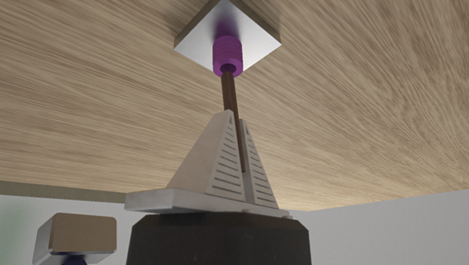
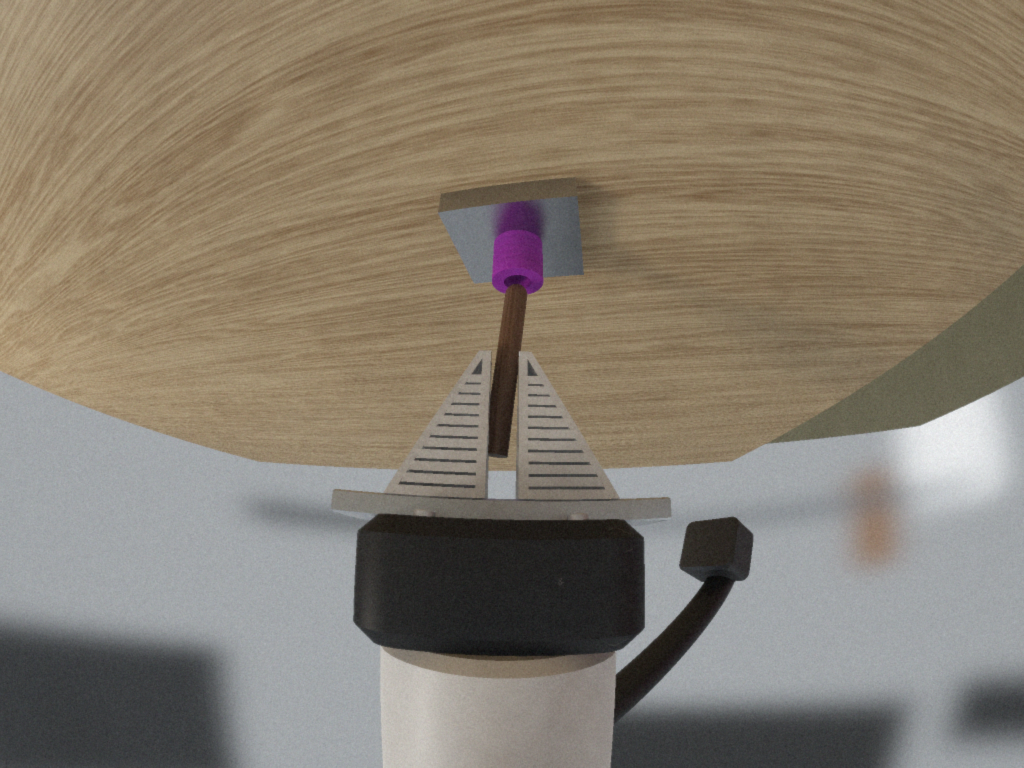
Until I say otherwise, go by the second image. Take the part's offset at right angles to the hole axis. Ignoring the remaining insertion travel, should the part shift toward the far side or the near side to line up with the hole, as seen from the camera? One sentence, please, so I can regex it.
It should shift toward the far side.
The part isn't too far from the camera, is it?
No, it isn't.
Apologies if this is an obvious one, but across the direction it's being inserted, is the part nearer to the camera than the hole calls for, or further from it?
nearer
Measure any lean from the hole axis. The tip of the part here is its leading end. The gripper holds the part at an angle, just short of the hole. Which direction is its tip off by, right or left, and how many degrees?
Right, 5.7 degrees
